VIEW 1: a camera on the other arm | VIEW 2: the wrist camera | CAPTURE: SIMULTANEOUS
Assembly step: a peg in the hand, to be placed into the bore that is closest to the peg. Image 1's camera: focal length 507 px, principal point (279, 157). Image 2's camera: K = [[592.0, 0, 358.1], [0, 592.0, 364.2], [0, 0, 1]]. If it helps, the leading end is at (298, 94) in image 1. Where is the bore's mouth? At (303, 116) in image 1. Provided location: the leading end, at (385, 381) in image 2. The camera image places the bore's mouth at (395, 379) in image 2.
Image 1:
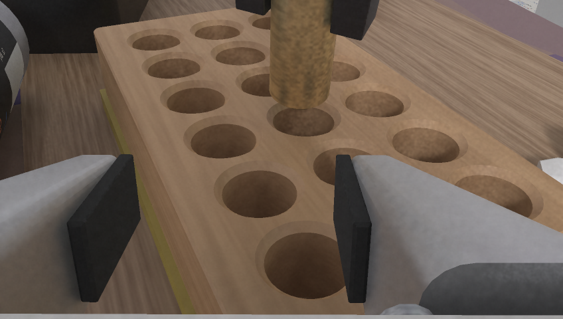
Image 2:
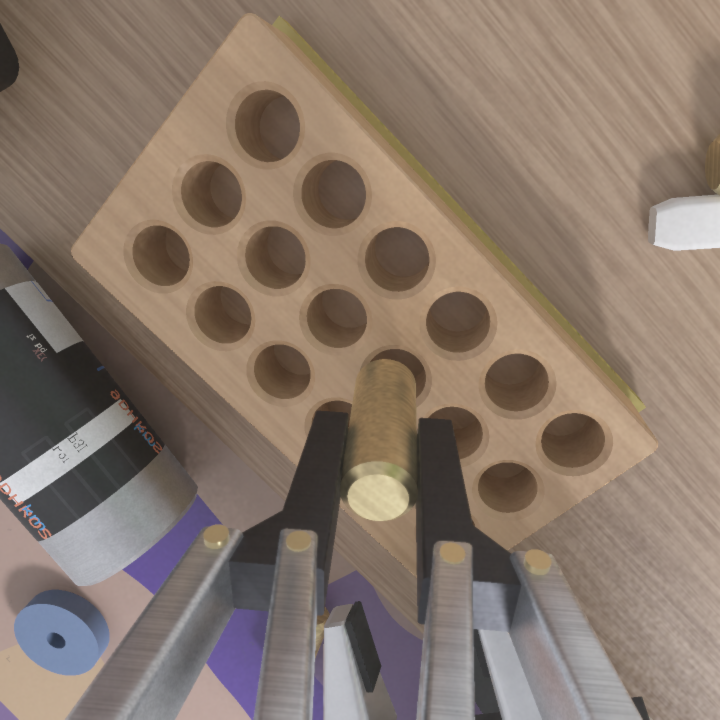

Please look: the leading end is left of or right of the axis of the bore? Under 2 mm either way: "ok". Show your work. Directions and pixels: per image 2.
Leading end at (385, 381), bore at (395, 379)
Gap along the axis ≈ 6.0 mm
Pushed straight in, it lands at (388, 374)
Its miss has a component of 8.3 px left
Scale that way ≈ 3.31 px/mm
Offset = 8.3 / 3.31 = 2.5 mm
So: Left
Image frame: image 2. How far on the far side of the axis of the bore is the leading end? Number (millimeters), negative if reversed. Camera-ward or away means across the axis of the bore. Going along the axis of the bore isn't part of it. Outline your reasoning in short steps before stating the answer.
Image 2: leading end at (385, 381), bore at (395, 379)
Image 1: leading end at (298, 94), bore at (303, 116)
Let g be the gap along the axis, d the offset away from image 2's camera, and s the offset to the right in image 2
s ≈ -2.5 mm
In image 2 it looks 1.4 mm out along the axis: 0.38 g + 0.93 d + 0.02 s = 1.4
In image 1 it looks 6.2 mm out along the axis: 0.86 g - 0.44 d - 0.26 s = 6.2
Solving: g = 6.0 mm, d = -0.9 mm
So: -0.9
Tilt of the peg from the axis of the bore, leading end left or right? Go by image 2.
Left
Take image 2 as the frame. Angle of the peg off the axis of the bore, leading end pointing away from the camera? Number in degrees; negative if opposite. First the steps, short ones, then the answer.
Leading end at (385, 381)
30 mm back along its center line: (381, 444)
If it were straight, that would be at (371, 426)
The difference has a component of 15.2 px away from the camera
At about 3.58 px/mm, that's 15.2 / 3.58 = 4.2 mm
Its tail end leans asin(4.2 / 30) = 8° that way, so its leading end points towards the camera
So: -8
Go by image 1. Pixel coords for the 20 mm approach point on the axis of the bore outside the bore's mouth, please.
(306, 53)
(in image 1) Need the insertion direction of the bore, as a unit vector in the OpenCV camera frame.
[-0.01, 0.82, 0.58]
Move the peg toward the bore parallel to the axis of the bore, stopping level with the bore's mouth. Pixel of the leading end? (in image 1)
(298, 112)
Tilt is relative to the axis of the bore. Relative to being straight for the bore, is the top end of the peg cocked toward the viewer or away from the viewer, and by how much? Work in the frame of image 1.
Toward the viewer, 11°
